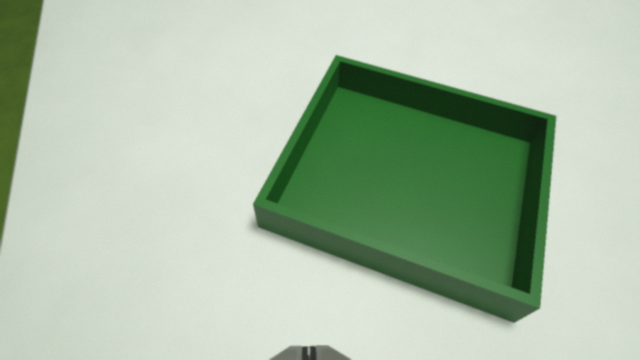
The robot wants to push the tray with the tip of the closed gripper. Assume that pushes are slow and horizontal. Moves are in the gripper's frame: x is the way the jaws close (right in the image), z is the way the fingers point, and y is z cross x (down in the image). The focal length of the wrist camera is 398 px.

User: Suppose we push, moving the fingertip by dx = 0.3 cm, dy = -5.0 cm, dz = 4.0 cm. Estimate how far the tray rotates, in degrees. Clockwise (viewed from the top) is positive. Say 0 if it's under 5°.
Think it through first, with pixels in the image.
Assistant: The push goes from [308, 350] to [314, 194].
In the image, it goes mostly up.
The center of mass is at [410, 174]. Projected to the push's height, it's at [414, 163].
The push's line passes left of the center of mass.
Pushing up, left of the center of mass, turns it clockwise.
Answer: 13

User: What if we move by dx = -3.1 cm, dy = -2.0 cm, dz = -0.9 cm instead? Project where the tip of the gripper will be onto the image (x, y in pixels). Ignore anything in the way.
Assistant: [213, 309]
